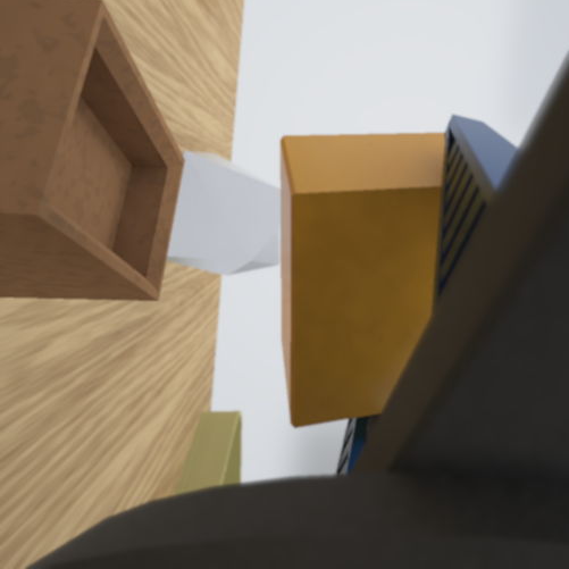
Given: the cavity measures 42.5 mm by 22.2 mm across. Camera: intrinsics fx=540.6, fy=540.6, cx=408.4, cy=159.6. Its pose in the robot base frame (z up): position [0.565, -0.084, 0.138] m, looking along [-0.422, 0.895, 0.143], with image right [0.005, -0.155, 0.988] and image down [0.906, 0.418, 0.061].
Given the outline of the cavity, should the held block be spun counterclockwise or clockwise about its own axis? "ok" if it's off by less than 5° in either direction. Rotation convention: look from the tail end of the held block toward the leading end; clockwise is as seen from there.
counterclockwise

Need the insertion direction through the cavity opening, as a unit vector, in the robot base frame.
[0.00, 0.00, -1.00]

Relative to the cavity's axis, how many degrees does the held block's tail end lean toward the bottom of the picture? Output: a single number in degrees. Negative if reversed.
-7

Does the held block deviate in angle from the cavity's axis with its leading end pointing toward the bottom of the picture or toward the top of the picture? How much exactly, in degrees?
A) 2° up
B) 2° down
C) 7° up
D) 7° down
D

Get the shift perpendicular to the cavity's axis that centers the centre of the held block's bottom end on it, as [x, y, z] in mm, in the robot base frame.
[-15.5, 0.4, 0.0]

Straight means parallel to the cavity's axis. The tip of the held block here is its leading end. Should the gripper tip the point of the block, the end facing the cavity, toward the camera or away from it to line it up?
Away from it

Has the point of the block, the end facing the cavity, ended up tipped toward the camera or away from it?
Toward the camera

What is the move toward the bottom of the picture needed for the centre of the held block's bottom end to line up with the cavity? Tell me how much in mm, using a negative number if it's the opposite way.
-14.7

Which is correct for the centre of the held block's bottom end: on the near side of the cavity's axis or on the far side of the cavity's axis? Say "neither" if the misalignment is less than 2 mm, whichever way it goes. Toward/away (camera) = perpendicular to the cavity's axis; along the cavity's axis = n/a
near side

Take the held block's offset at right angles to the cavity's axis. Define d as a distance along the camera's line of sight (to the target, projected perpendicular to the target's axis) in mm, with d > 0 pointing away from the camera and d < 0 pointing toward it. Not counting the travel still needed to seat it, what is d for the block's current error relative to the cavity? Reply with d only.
-5.0

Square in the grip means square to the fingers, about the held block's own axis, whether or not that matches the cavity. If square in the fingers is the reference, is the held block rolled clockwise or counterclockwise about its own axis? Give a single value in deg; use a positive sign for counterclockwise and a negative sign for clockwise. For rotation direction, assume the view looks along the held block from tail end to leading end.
-18

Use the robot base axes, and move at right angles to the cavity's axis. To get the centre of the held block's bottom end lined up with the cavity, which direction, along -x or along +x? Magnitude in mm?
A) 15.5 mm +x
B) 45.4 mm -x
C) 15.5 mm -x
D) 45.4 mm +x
C

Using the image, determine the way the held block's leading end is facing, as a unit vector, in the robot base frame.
[0.15, -0.10, -0.98]

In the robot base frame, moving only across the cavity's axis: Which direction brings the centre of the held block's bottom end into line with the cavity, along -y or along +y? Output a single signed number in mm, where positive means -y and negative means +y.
-0.4
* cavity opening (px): (135, 178)
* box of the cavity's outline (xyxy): [59, 37, 178, 278]
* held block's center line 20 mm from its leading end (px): (411, 268)
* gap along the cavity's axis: 24.5 mm
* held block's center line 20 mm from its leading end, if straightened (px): (415, 284)
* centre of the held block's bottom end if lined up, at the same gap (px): (293, 186)
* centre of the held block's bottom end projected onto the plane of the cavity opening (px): (112, 276)
